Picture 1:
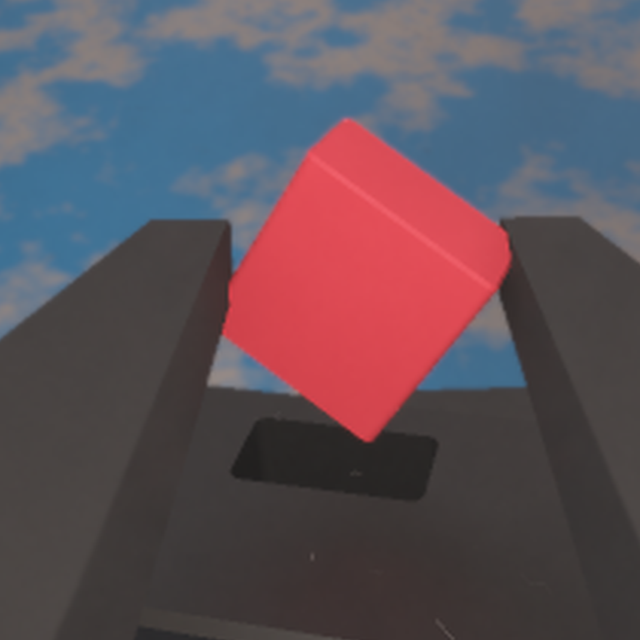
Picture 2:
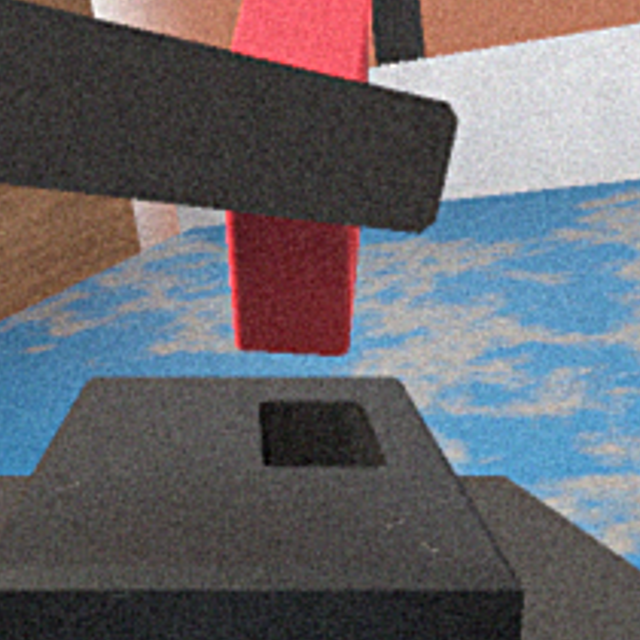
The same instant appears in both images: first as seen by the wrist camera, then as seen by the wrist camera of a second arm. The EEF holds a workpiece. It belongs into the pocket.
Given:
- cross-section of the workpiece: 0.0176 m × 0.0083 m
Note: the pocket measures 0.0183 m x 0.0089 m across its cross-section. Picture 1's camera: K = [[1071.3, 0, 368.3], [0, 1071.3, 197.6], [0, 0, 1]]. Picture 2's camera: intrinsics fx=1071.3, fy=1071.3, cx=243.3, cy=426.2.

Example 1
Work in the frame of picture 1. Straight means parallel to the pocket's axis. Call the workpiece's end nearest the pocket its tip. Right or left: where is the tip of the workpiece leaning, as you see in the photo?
left
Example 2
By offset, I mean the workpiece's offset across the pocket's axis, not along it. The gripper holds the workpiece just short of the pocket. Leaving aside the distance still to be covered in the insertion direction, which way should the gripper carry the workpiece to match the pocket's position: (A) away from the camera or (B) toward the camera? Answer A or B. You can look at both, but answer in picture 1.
A
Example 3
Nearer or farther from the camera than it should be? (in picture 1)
nearer
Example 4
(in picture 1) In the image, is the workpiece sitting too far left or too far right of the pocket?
Left
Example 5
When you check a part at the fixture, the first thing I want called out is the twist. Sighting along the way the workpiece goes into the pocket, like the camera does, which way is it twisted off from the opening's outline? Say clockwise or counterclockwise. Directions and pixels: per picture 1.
clockwise
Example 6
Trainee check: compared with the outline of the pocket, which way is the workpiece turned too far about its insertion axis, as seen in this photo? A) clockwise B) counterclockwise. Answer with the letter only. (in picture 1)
A
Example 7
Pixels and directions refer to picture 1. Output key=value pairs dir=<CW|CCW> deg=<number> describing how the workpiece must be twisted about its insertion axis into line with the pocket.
dir=CCW deg=8
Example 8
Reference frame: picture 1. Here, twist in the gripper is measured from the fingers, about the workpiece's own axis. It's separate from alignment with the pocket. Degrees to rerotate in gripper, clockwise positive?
-25°
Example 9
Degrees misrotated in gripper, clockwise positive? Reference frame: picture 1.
+25°
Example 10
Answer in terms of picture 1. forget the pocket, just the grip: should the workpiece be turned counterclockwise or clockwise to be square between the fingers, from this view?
counterclockwise
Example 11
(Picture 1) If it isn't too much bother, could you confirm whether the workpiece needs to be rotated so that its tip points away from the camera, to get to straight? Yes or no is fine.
No
